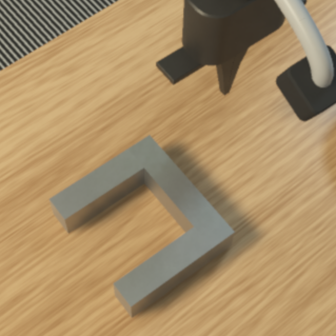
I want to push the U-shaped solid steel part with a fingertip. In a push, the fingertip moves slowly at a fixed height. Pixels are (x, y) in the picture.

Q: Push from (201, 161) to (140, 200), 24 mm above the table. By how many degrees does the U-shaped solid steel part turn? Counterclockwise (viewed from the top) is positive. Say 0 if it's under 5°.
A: 13
